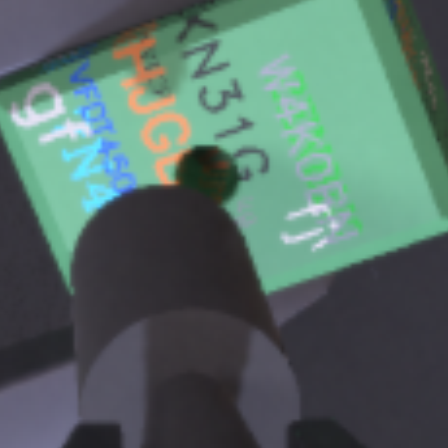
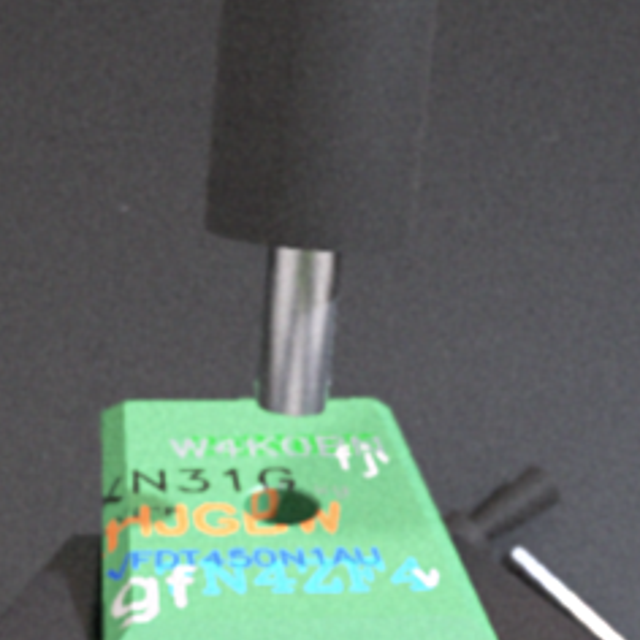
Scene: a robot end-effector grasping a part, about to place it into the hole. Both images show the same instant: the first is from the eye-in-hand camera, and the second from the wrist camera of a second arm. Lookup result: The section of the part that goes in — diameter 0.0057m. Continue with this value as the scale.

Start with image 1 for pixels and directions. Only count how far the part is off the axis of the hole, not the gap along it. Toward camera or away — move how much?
2.8 mm toward the camera.

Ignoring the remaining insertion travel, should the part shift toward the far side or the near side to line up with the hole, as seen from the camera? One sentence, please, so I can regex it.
It should shift toward the near side.

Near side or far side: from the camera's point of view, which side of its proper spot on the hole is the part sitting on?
Far side

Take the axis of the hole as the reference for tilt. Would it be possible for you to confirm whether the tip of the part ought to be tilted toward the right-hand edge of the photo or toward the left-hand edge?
It ought to be tilted toward the right-hand edge.

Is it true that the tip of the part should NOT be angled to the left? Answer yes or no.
yes

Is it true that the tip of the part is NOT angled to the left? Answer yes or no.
no

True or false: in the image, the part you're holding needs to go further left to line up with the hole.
False

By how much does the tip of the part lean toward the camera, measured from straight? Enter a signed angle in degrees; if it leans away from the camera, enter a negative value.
-3°

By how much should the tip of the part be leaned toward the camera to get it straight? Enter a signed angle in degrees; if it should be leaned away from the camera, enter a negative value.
3°

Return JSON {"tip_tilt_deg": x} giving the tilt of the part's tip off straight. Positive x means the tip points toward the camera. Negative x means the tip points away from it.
{"tip_tilt_deg": -3}
